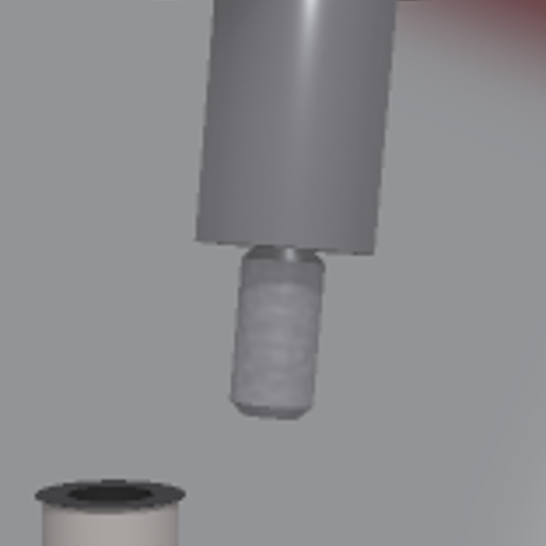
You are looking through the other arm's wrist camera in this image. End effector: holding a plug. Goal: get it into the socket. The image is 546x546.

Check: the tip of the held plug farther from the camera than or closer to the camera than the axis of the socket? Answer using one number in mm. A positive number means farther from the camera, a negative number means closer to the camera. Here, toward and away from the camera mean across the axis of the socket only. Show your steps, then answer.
Leading end at (270, 415), socket at (110, 494)
Gap along the axis ≈ 5.3 mm
Pushed straight in, it lands at (269, 494)
Its miss has a component of 0.0 px closer to the camera
Scale that way ≈ 2.88 px/mm
Offset = 0.0 / 2.88 = 0.0 mm
Final answer: 0.0
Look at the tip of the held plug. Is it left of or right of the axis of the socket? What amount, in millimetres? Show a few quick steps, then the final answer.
Leading end at (270, 415), socket at (110, 494)
Gap along the axis ≈ 5.3 mm
Pushed straight in, it lands at (269, 494)
Its miss has a component of 159.2 px right
Scale that way ≈ 15.07 px/mm
Offset = 159.2 / 15.07 = 10.6 mm
Final answer: Right, 10.6 mm
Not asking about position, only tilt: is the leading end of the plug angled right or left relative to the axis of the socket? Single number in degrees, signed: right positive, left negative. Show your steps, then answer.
Leading end at (270, 415)
20 mm back along its center line: (296, 108)
If it were straight, that would be at (272, 106)
The difference has a component of 24.2 px right
At about 15.54 px/mm, that's 24.2 / 15.54 = 1.6 mm
Its back end leans asin(1.6 / 20) = 5° that way, so its leading end points left
Final answer: -5
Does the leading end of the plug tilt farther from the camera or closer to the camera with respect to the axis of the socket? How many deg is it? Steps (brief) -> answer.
If it were straight, the plug would be seen about 82° from end-on
It's seen about 84° from end-on
Its back end leans 84 - 82 = 2° farther from the camera, so its leading end points closer to the camera
Final answer: Closer, 2°
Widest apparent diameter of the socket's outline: 86 px
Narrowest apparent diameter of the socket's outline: 16 px
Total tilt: 5°
